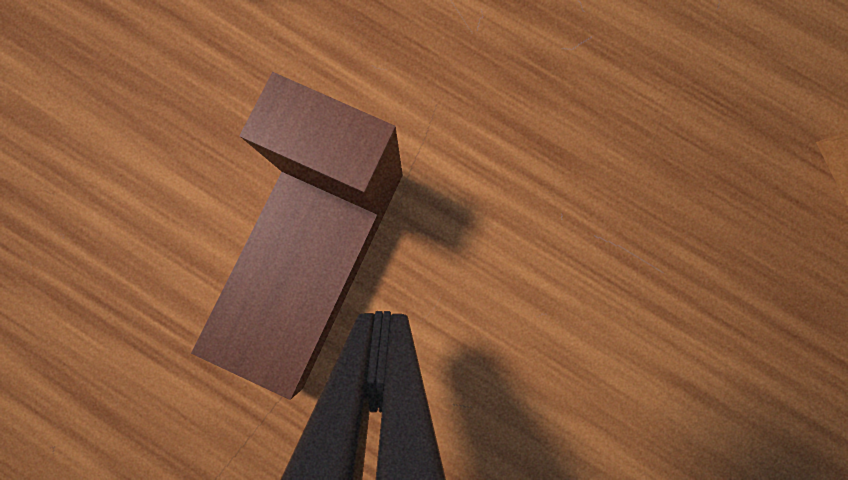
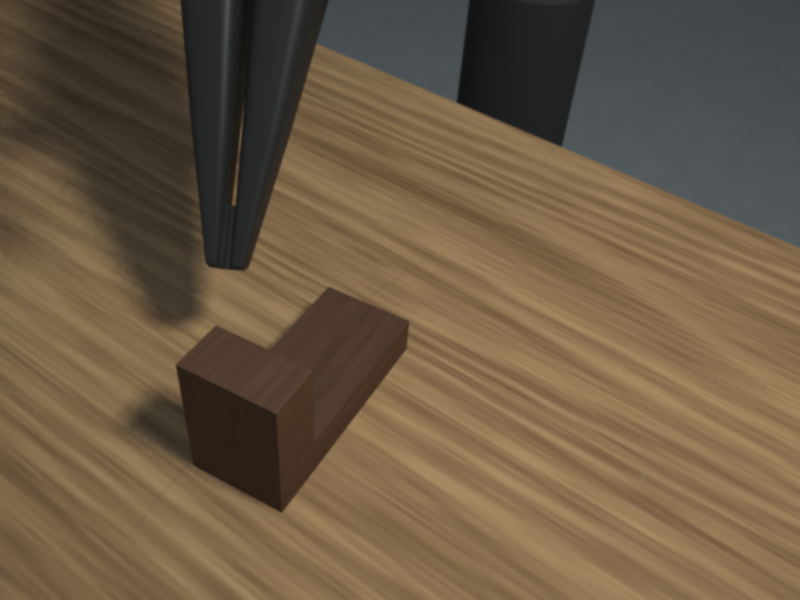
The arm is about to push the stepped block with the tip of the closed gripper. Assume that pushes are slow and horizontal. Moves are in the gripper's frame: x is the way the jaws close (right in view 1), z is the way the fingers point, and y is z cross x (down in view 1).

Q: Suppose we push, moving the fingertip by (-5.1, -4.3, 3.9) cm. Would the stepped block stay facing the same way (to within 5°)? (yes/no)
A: yes

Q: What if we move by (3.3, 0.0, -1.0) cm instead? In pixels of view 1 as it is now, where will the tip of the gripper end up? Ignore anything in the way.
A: (502, 354)

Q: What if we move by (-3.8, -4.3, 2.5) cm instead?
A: (248, 149)

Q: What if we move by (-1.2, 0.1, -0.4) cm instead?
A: (339, 339)

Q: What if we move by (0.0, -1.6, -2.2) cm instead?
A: (374, 348)

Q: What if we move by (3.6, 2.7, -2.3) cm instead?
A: (509, 454)

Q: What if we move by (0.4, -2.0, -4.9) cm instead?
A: (379, 457)

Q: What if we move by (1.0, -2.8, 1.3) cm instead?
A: (420, 218)
